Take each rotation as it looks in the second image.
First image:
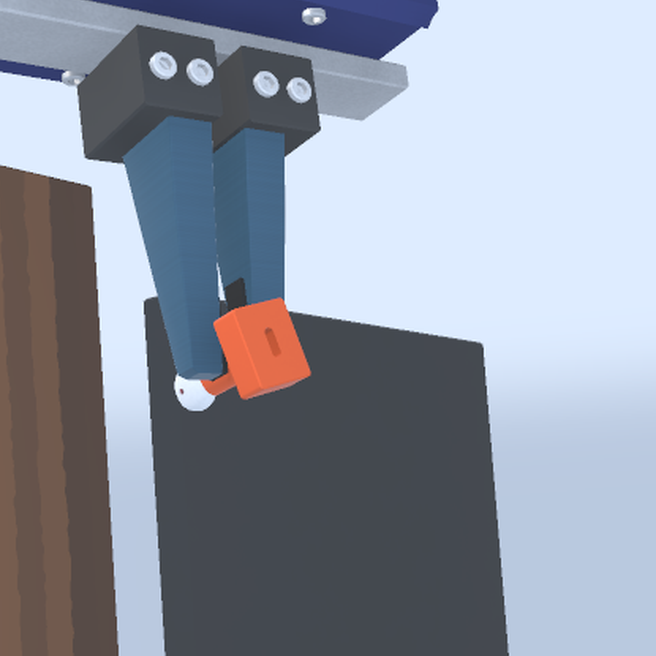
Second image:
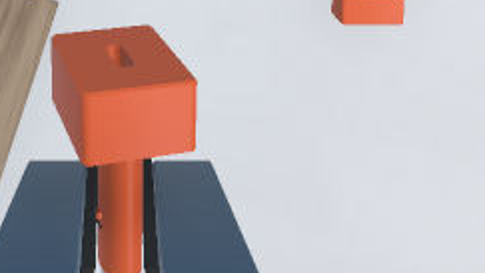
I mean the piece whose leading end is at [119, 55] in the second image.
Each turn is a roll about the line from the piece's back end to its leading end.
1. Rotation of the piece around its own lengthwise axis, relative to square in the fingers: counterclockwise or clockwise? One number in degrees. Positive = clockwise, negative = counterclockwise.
-15
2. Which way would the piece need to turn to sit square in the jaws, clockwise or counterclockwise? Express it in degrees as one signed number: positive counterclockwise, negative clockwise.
-15
